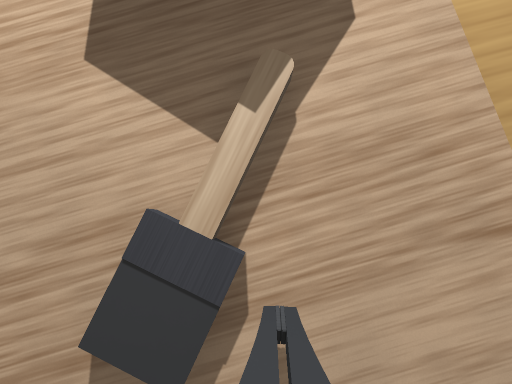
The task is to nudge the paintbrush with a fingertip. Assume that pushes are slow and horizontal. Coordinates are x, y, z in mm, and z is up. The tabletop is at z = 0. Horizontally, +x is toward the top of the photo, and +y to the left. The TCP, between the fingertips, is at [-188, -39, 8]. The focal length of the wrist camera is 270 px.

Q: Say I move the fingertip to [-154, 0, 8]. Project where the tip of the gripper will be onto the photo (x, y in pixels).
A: [199, 240]

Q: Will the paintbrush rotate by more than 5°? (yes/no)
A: no
